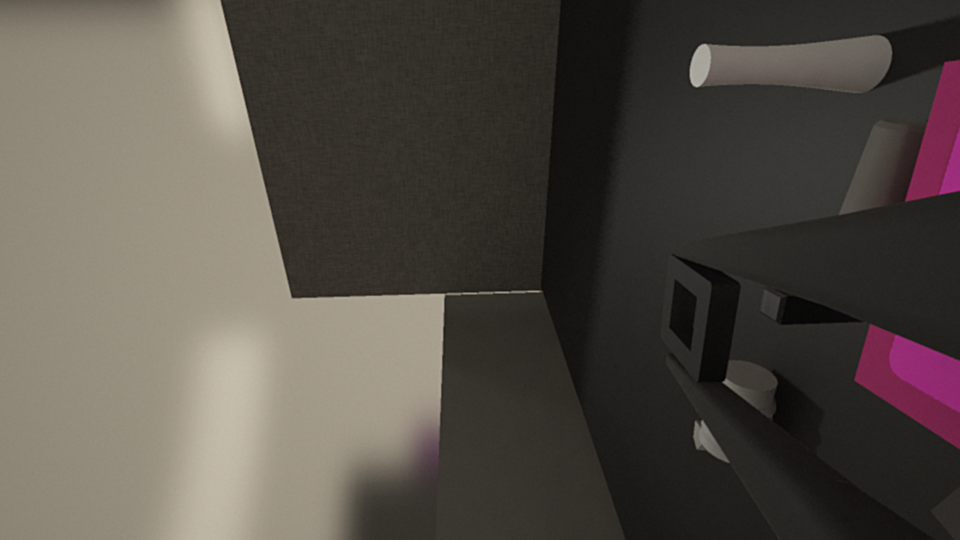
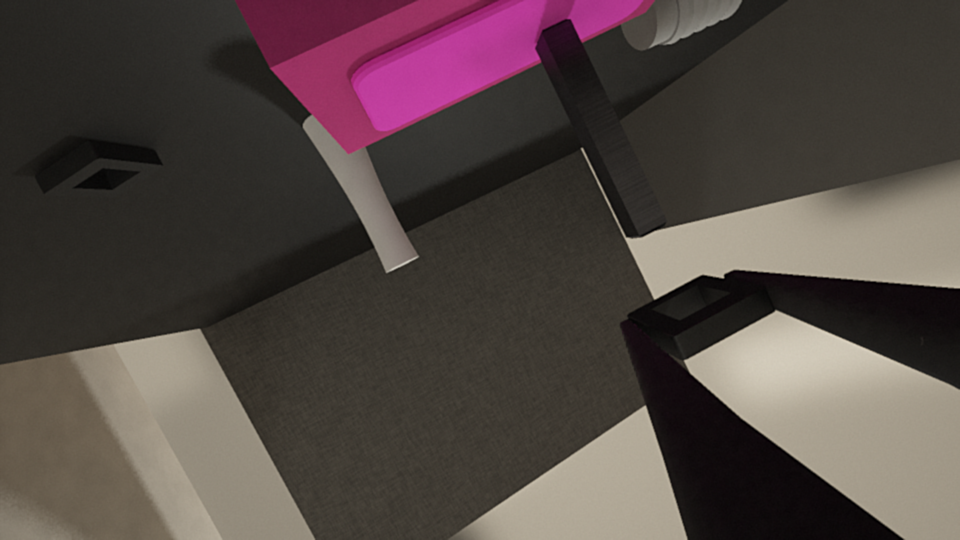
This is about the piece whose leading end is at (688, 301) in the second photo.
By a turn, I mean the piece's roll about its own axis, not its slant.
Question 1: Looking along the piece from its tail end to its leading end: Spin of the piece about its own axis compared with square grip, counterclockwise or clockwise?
Clockwise

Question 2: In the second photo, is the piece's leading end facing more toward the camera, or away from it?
Toward

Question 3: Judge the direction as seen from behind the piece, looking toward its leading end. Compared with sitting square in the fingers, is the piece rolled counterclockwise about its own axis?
No

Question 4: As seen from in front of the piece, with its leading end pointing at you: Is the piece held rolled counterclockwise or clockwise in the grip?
Counterclockwise

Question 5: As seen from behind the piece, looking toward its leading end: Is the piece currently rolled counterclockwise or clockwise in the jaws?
Clockwise
